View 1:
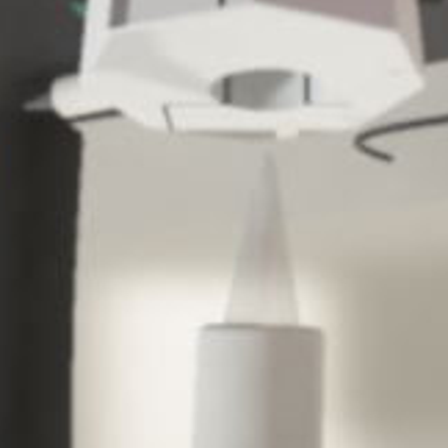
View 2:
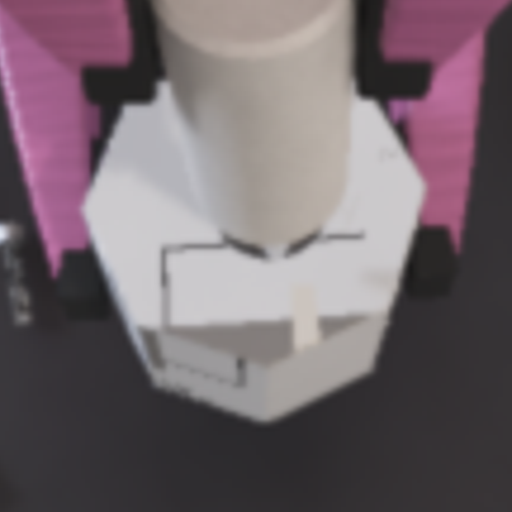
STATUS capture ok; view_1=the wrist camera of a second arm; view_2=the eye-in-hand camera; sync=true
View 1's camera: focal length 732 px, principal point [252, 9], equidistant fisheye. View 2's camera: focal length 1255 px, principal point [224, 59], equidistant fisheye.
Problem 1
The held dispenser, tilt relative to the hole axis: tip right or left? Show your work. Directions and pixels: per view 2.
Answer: Tip at [276, 252]
50 mm back along its center line: [262, 89]
If it were straight, that would be at [279, 87]
The difference has a component of 17.5 px left
At about 9.3 px/mm, that's 17.5 / 9.3 = 1.9 mm
Its tail end leans asin(1.9 / 50) = 2° that way, so its tip points right
=> Right

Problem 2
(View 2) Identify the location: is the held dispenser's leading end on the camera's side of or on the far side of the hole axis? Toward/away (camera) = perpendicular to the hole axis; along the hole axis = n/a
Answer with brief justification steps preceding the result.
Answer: View 2: tip at [276, 252], hole at [270, 205]
View 1: tip at [267, 154], hole at [267, 91]
Let g be the gap along the axis, d the offset away from view 2's camera, and s the offset to the right in view 2
s ≈ 1.1 mm
In view 2 it looks -6.8 mm out along the axis: 0.39 g + 0.92 d - 0.01 s = -6.8
In view 1 it looks 10.2 mm out along the axis: 0.93 g - 0.36 d + 0.04 s = 10.2
Solving: g = 6.9 mm, d = -10.3 mm
=> Camera's side
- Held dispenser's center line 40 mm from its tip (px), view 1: [258, 407]
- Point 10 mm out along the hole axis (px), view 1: [267, 155]
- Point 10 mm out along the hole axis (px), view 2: [270, 178]
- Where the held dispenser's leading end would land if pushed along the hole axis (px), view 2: [276, 269]
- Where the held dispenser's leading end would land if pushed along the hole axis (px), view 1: [267, 114]
